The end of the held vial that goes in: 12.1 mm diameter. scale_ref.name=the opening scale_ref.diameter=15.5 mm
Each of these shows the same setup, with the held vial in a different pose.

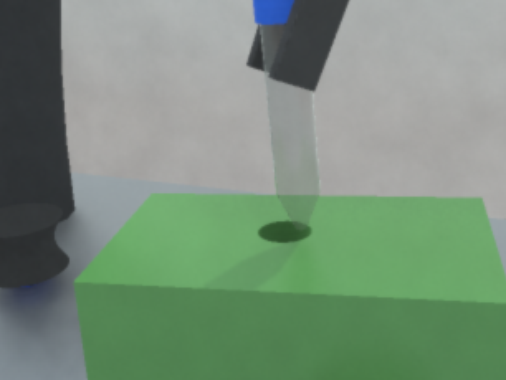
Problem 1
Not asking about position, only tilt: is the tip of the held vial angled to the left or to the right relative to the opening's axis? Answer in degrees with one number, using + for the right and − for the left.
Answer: 2
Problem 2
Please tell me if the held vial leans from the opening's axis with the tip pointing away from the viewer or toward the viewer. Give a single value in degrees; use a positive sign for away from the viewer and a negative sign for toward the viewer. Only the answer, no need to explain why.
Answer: 2
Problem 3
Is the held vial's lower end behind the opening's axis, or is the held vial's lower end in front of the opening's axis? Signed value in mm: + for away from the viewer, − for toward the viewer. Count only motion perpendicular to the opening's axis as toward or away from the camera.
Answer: -4.1

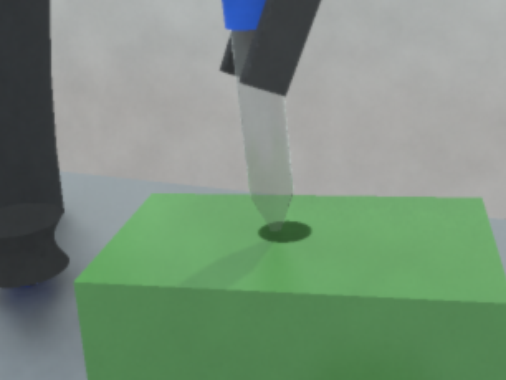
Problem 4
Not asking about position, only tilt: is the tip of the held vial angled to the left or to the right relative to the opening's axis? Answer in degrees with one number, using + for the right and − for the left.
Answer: 3
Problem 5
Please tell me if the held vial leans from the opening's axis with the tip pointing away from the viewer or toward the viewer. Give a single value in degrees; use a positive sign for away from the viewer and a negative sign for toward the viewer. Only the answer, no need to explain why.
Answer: 4
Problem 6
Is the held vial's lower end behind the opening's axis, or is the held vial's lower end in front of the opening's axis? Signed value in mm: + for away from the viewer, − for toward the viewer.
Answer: -3.4

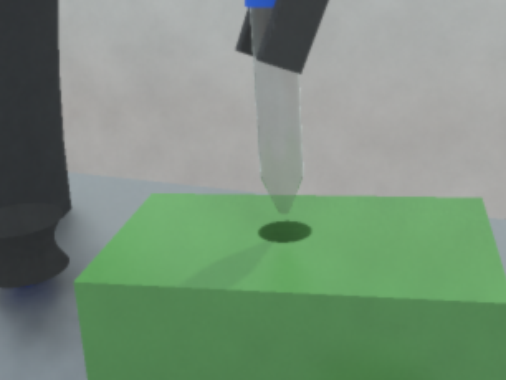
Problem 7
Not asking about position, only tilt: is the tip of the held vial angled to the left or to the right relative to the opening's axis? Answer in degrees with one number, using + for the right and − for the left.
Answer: 0
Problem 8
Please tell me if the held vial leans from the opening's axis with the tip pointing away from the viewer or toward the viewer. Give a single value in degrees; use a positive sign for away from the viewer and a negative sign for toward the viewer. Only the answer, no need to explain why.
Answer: 0
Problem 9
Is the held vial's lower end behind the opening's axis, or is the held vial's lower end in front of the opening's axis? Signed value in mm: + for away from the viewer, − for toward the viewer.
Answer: 0.0

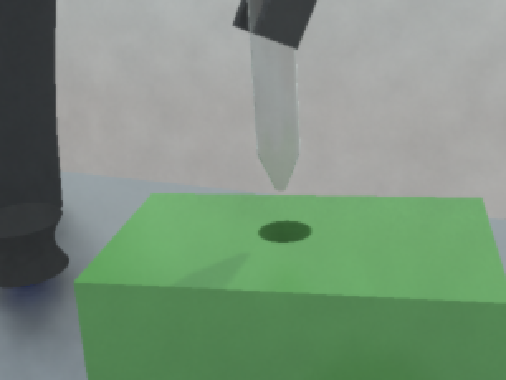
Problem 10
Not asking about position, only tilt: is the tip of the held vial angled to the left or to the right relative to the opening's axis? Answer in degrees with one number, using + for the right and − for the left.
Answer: 0
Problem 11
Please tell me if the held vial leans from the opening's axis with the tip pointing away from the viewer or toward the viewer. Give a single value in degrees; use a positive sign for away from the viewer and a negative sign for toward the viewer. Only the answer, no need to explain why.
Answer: 0
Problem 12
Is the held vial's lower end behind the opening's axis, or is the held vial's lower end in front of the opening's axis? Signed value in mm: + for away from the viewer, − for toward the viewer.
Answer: 1.6

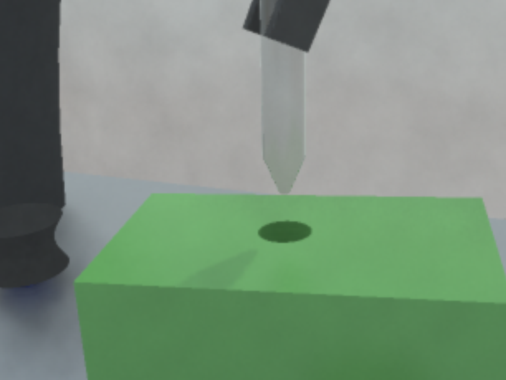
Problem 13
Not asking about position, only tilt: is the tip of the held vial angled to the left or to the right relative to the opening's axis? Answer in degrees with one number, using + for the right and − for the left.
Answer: -2
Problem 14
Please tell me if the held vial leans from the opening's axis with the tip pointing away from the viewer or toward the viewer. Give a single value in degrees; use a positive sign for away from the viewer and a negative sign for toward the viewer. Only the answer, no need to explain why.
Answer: -1
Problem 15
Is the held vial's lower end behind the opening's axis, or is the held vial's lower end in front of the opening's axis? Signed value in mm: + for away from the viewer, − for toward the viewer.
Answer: 1.9
